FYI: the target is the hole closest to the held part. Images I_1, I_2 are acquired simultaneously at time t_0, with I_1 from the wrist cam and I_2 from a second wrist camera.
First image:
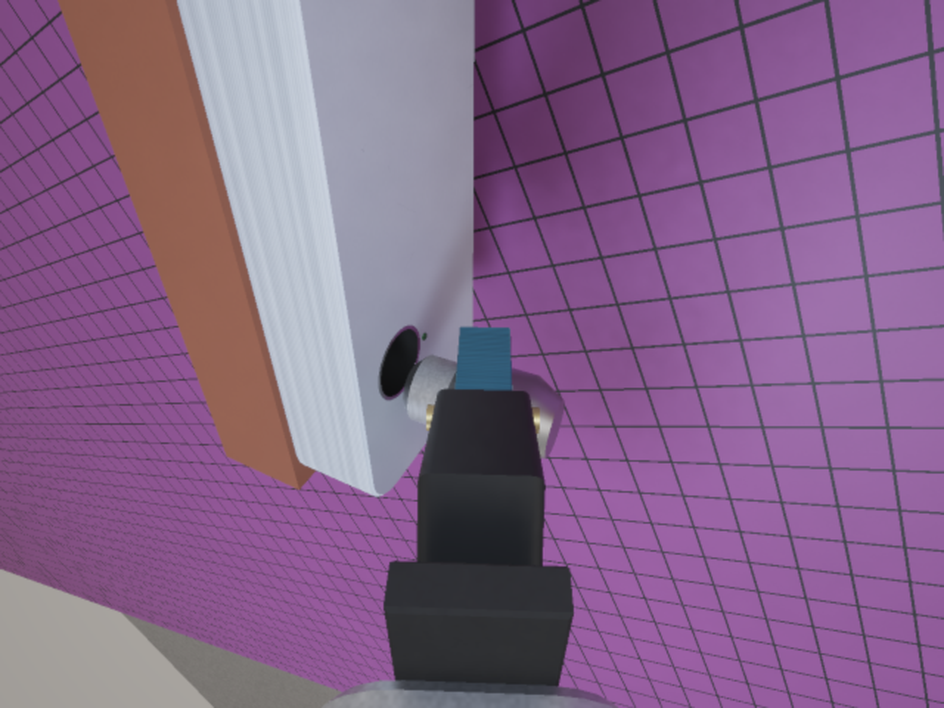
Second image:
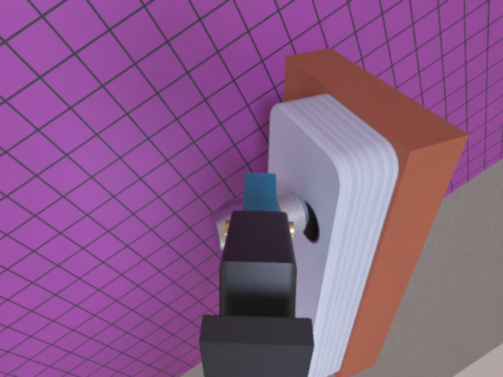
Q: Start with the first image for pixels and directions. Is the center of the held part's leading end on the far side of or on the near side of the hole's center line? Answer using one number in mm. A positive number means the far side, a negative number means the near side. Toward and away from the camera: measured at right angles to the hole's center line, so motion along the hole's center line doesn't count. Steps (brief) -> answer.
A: The first image: tip at (414, 384), hole at (400, 362)
The second image: tip at (301, 210), hole at (307, 221)
Let g be the gap along the axis, d the offset away from the first image's camera, and s the offset downward in the first image
s ≈ 3.9 mm
In the first image it looks 5.1 mm out along the axis: 0.9 g + 0.43 d - 0.01 s = 5.1
In the second image it looks -5.0 mm across the axis (down is positive): -0.99 d + 0.13 s = -5.0
Solving: g = 3.1 mm, d = 5.6 mm
Answer: 5.6
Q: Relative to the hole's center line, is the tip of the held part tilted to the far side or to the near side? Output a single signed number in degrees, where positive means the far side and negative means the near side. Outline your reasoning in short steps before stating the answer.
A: If it were straight, the held part would be seen about 66° from end-on
It's seen about 69° from end-on
Its back end leans 69 - 66 = 3° to the far side, so its tip points to the near side
Answer: -3
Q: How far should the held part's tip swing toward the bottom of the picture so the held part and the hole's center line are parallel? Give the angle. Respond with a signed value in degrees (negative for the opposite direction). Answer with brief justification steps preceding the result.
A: Tip at (414, 384)
30 mm back along its center line: (527, 420)
If it were straight, that would be at (524, 424)
The difference has a component of 5.3 px toward the top of the picture
At about 4.27 px/mm, that's 5.3 / 4.27 = 1.2 mm
Its back end leans asin(1.2 / 30) = 2° that way, so its tip points toward the bottom of the picture
Answer: -2
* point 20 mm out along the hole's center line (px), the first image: (473, 388)
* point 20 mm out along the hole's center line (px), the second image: (264, 235)
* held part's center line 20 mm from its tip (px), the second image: (256, 221)
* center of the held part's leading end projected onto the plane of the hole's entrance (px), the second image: (308, 208)
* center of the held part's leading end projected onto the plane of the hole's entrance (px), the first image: (403, 380)
